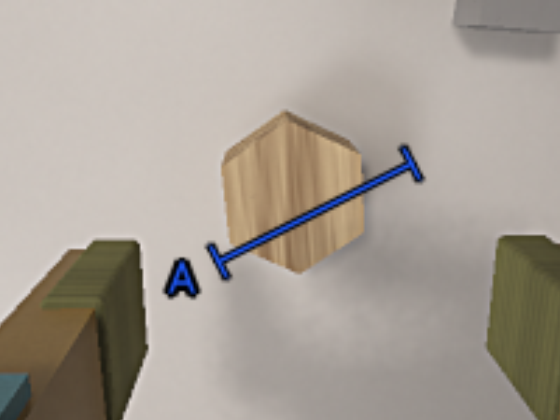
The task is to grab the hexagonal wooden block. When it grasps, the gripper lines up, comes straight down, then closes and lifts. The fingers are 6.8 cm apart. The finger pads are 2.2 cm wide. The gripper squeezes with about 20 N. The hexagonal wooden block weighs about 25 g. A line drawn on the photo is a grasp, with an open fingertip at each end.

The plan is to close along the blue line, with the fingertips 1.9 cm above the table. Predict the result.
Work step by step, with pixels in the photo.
Open fingertips: (218, 261) and (411, 163)
Way in: clear.
The fingers overlap it by 0.9 cm from their tips.
Width at the pads: 4.6 cm
Once gripped, the pads press on it about 10° from head-on.
Weight: about 25 g
Center of mass: (291, 189), 0.9 cm horizontally from the middle of where it's gripped
The pads can hold that.
Answer: It's held firmly, and lifts cleanly.
